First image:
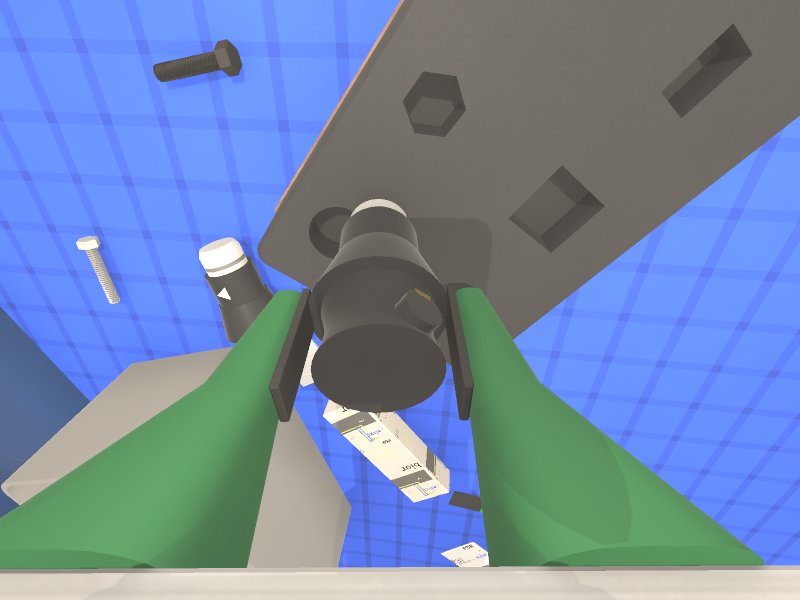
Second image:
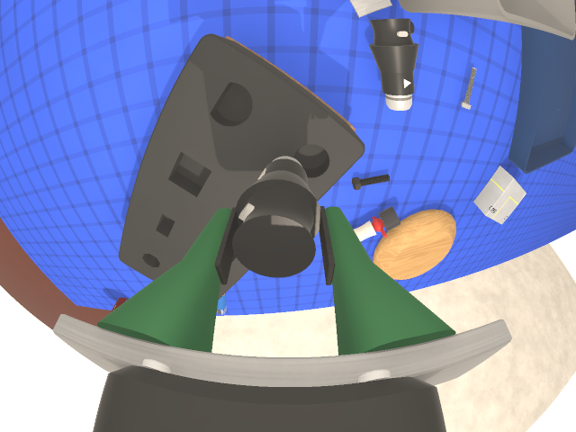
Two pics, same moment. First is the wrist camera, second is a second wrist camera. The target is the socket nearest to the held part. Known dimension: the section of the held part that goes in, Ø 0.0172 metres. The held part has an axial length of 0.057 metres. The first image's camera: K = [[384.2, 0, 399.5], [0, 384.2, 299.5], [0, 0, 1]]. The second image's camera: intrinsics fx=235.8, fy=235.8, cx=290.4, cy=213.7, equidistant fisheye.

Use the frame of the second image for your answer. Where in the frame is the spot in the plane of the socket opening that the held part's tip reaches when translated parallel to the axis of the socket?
(286, 169)
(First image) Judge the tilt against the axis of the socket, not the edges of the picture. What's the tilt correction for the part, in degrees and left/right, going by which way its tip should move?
2° right
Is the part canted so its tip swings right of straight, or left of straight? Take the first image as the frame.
Left
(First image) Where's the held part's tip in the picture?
(378, 222)
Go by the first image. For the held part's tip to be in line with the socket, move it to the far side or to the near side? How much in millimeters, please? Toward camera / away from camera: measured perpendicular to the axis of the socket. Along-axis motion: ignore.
far side, 6.8 mm
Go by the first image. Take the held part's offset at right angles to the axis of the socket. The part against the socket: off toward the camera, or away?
toward the camera
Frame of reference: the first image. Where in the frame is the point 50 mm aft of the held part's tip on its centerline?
(379, 345)
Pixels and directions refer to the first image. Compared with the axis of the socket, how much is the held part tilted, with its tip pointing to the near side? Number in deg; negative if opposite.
1
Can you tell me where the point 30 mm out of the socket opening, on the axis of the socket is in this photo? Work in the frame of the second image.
(315, 192)
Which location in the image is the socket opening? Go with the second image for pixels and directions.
(311, 161)
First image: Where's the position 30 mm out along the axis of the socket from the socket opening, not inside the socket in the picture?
(325, 293)
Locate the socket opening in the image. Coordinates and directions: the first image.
(338, 234)
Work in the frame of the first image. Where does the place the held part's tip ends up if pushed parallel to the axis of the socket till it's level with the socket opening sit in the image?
(379, 220)
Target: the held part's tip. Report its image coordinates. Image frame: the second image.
(285, 170)
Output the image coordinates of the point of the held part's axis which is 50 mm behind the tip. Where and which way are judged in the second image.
(275, 235)
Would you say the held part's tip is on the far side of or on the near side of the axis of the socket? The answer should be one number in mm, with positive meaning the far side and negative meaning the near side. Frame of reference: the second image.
4.0
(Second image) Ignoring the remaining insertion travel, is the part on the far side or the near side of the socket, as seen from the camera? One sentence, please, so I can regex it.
It is on the far side.
